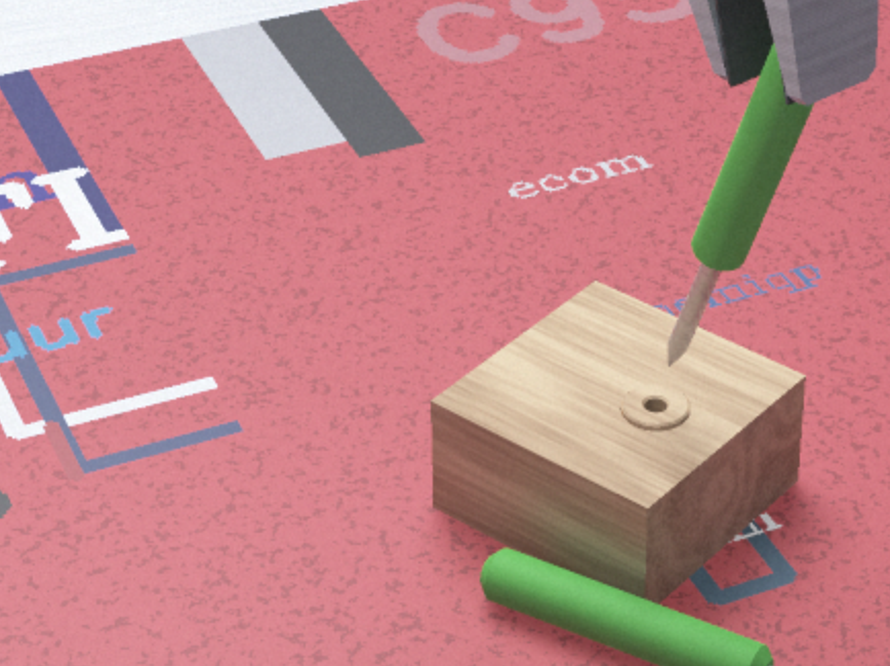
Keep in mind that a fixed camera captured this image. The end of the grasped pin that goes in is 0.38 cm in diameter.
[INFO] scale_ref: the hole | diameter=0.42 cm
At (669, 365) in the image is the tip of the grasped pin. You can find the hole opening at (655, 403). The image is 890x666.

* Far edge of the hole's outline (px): (656, 396)
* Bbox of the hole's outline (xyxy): [644, 396, 667, 410]
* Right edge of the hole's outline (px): (667, 404)
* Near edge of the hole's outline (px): (655, 410)
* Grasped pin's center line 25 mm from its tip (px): (707, 275)
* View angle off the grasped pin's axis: 42°
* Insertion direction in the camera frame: [-0.03, 0.83, 0.55]
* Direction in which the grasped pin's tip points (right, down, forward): [-0.26, 0.66, 0.70]
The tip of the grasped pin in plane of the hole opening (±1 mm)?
No
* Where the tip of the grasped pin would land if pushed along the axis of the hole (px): (668, 398)
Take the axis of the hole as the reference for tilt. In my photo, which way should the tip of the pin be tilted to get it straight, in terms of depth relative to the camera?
Toward the camera
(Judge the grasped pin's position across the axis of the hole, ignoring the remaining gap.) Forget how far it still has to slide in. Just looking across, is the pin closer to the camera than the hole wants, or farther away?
farther away
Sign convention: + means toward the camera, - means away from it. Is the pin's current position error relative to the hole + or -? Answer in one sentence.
The error is -.
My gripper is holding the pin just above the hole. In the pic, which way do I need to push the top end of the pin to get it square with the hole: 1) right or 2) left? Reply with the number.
2
